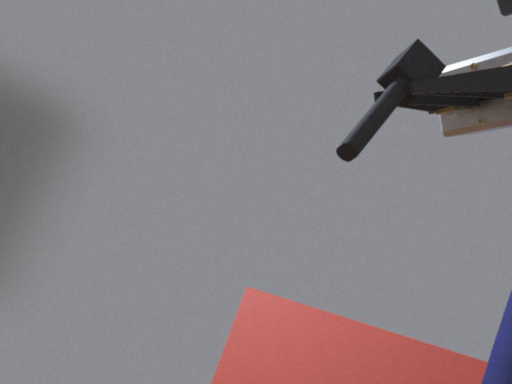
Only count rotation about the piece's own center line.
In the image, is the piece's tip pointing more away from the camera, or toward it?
Toward
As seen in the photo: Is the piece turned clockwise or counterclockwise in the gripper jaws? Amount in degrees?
Counterclockwise, 17 degrees
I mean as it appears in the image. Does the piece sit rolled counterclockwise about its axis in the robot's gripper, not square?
Yes
